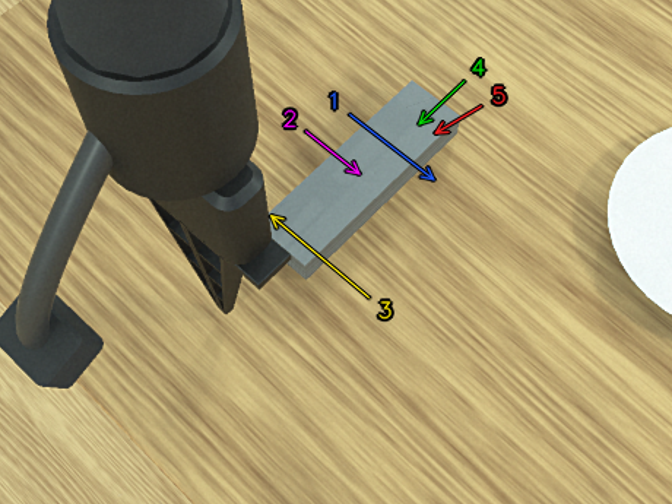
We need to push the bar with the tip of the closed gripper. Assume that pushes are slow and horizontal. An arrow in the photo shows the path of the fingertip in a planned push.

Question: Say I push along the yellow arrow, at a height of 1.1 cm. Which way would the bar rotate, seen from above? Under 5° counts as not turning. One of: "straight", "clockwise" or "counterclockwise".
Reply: clockwise
